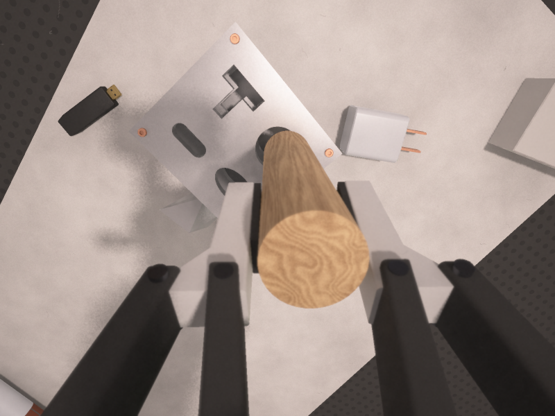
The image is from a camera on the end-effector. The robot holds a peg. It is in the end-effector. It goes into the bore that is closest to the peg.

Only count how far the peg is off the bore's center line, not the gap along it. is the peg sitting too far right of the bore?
yes
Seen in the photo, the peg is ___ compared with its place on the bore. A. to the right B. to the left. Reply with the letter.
A
